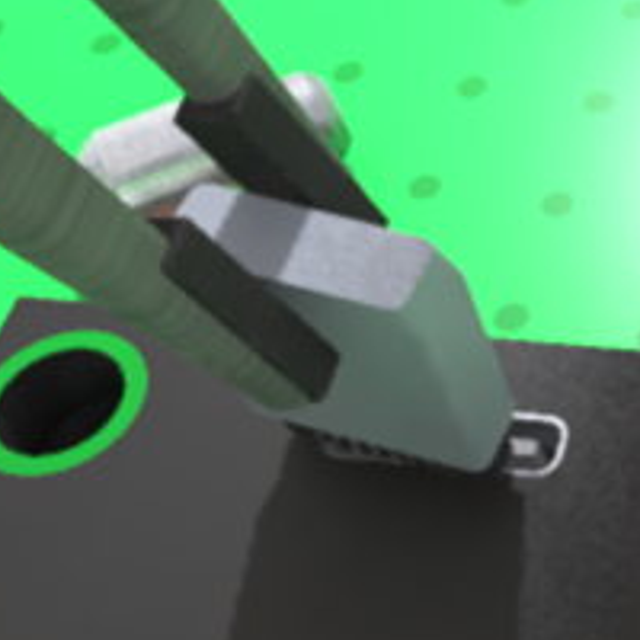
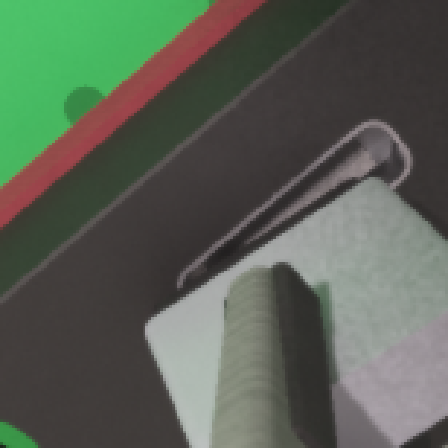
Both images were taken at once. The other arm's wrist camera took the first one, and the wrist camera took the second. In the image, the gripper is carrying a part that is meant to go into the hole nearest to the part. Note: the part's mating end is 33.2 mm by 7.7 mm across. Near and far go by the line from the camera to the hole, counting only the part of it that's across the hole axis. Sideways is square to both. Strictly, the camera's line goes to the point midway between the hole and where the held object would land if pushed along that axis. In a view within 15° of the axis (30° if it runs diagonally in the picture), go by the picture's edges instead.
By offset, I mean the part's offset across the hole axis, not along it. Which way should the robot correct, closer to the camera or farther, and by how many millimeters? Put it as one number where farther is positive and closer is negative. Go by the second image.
-2.6 mm

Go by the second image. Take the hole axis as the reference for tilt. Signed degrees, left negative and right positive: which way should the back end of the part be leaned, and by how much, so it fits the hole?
-4°

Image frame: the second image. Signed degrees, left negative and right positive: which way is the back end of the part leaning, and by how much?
+4°

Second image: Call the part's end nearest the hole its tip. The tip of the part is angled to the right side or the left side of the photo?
It is angled to the left side.

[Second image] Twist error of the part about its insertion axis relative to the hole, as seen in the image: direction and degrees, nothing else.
clockwise 9°

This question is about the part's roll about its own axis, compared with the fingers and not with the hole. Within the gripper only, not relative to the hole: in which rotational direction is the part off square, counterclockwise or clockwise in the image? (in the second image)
Clockwise

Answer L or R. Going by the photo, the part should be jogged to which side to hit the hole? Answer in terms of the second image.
R

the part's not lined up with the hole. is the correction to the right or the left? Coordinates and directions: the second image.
to the right
